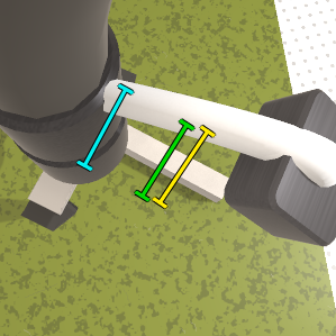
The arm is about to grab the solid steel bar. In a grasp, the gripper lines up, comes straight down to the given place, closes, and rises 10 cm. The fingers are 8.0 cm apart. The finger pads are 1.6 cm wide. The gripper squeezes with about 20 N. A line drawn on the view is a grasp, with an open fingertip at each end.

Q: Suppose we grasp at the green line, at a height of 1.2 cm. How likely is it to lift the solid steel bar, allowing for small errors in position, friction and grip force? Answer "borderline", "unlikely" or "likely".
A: likely
